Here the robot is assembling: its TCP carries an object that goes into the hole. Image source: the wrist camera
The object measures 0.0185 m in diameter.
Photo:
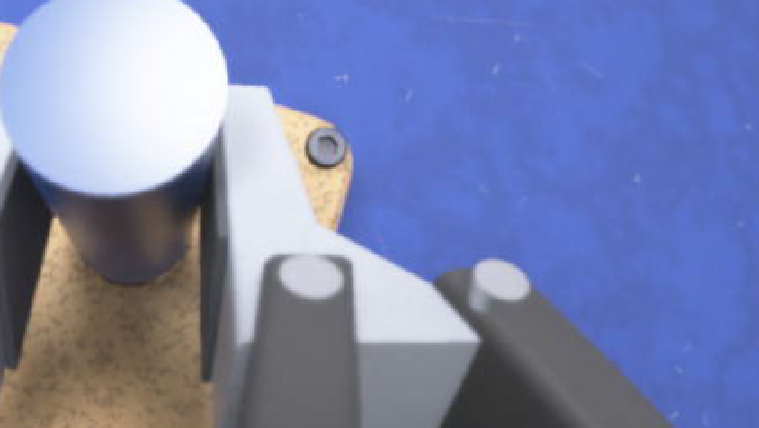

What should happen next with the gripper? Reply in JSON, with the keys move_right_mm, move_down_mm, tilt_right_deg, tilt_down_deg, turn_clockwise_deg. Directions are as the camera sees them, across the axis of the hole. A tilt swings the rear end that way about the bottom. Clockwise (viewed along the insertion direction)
{"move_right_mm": 0.0, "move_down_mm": 0.0, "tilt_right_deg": 0, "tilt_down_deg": 0, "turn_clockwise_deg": 0}
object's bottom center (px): [131, 221]
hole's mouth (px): [132, 226]
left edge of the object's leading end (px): [70, 221]
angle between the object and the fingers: 49 degrees
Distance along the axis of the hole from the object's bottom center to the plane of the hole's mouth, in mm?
Unclear when looking along the axis: roughly 0 to 8 mm. A side view would help.
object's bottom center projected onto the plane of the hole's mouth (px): [132, 227]
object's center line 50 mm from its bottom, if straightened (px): [112, 92]
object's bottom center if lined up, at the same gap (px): [131, 221]
